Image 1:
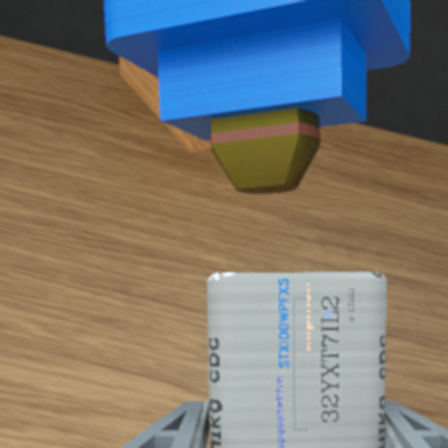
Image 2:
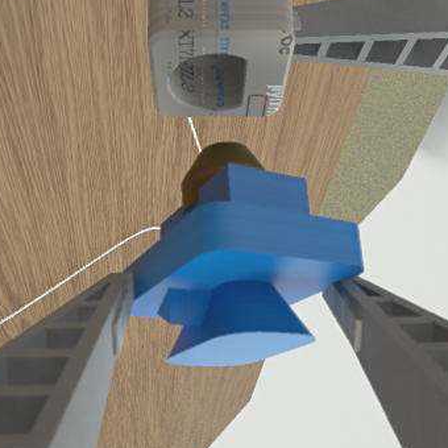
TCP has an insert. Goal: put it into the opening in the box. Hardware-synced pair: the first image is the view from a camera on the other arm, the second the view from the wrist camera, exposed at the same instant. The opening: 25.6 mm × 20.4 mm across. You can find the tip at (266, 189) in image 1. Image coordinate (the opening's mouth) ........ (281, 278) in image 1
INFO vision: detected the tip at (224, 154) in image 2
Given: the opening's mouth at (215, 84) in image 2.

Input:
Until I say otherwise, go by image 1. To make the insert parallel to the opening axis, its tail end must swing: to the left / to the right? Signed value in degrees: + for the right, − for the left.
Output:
1
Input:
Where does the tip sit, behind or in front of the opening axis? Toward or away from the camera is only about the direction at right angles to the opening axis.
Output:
in front
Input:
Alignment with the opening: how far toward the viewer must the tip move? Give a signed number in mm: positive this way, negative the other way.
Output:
-2.5
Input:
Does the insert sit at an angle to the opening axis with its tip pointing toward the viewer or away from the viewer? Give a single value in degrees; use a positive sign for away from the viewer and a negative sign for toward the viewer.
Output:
2
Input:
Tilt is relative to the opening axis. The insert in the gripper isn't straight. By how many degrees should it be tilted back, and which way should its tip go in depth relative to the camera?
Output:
2°, tip toward the camera
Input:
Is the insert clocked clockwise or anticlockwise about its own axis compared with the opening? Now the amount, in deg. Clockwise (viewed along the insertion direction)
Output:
clockwise, 26°
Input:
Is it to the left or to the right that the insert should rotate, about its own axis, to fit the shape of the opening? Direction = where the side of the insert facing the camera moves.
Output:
right
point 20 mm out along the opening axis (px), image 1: (281, 189)
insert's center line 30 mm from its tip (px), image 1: (263, 46)
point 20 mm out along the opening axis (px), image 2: (217, 149)
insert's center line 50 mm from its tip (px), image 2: (236, 334)
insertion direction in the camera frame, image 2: [-0.02, -0.95, 0.31]
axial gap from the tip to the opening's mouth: 19.6 mm
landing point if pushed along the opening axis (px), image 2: (222, 92)
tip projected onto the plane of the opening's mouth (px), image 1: (267, 277)
